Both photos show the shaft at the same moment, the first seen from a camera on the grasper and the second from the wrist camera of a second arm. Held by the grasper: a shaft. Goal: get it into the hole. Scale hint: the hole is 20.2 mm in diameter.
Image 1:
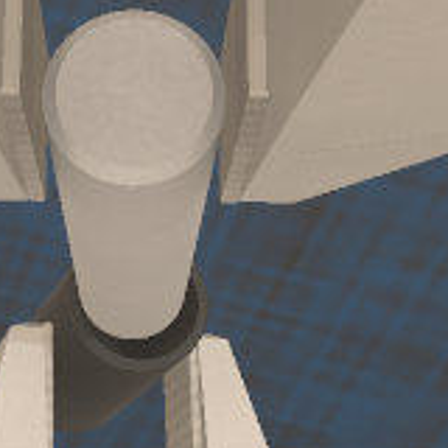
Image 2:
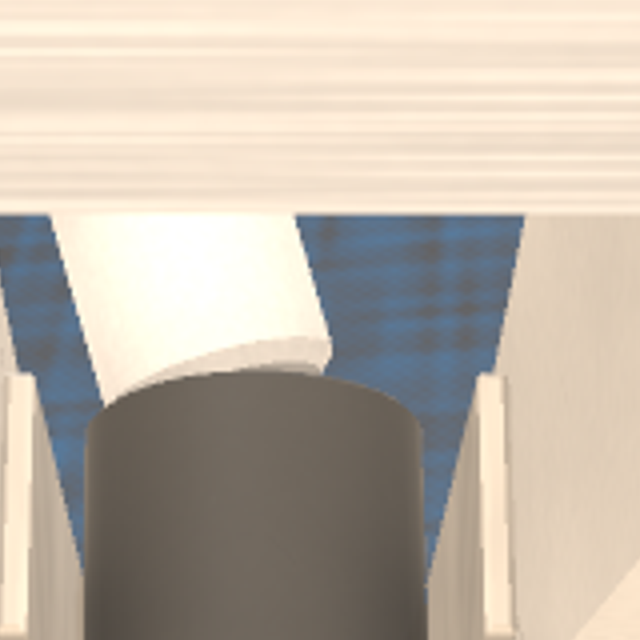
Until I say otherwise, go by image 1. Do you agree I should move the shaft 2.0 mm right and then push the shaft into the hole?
Not yet. Swing the shaft's tail end 15° right and 7° toward the top of the picture, pivoting on its leading end. Then make that move, and guide it straight in.

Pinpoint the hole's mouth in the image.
(139, 299)

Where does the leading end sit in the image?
(131, 287)

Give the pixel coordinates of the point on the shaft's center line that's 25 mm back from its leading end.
(132, 256)

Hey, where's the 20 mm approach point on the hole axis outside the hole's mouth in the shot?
(175, 260)

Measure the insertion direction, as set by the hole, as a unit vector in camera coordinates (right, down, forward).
[-0.24, 0.35, 0.90]

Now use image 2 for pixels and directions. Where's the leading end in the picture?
(224, 399)

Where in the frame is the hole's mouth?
(253, 434)

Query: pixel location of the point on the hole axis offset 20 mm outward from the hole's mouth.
(250, 176)

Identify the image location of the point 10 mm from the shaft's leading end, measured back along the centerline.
(187, 269)

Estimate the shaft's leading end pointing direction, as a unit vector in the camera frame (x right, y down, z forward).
[0.28, 0.96, -0.07]

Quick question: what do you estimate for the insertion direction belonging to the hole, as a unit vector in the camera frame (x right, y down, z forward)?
[0.01, 0.98, -0.20]

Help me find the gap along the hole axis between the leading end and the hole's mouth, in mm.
3.0

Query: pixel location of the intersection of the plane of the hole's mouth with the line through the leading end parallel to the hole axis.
(225, 438)

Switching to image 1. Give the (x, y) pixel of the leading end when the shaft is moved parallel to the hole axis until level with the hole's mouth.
(127, 293)
